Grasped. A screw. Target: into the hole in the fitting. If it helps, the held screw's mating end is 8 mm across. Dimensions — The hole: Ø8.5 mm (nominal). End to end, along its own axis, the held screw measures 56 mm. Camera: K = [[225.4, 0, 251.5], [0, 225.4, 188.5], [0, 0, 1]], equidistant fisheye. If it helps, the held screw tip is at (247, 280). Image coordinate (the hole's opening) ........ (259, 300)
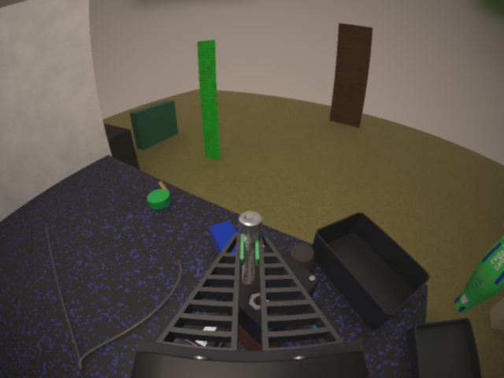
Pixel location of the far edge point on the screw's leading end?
(248, 275)
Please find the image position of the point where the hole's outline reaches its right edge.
(264, 300)
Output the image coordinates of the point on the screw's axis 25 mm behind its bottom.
(248, 256)
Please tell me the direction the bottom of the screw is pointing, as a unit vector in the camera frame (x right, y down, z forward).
[-0.04, 0.86, 0.50]
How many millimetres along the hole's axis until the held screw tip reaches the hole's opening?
25.6 mm
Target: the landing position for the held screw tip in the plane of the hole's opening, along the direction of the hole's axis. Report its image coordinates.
(248, 297)
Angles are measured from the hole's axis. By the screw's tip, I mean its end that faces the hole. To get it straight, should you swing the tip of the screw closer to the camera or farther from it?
farther
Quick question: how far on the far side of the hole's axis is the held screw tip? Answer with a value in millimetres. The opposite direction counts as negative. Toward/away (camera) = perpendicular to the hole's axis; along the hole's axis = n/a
+3.0
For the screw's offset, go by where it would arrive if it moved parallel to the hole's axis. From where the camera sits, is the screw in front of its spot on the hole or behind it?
behind
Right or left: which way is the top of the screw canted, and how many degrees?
Right, 2 degrees
